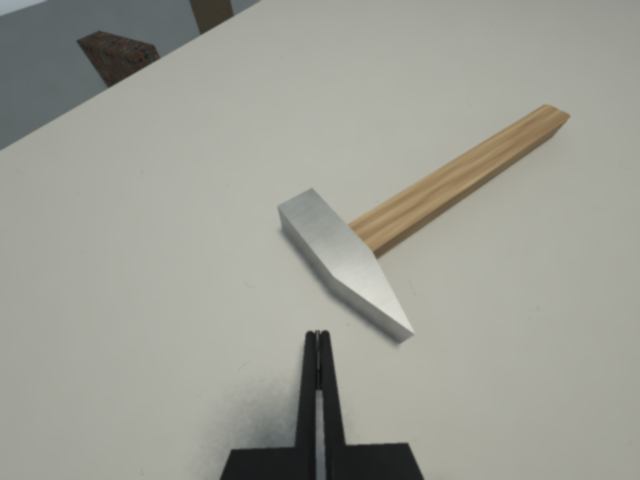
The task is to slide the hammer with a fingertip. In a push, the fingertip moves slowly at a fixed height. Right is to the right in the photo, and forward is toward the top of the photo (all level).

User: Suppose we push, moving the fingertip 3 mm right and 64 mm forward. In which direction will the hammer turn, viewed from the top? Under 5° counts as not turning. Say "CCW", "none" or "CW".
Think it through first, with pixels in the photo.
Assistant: The push goes from (317, 347) to (323, 233).
In the photo, it goes mostly up.
The center of mass is at (355, 239).
The push's line passes left of the center of mass.
Pushing up, left of the center of mass, turns it clockwise.
Answer: CW

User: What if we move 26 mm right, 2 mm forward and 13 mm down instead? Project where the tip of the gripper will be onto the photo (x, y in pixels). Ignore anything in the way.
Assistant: (368, 346)

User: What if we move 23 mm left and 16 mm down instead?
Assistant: (275, 351)

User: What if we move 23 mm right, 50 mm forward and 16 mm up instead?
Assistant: (361, 239)

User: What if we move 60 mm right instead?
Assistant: (444, 347)

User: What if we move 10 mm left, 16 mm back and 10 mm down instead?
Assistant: (296, 387)

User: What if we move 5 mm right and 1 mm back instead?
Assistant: (327, 349)
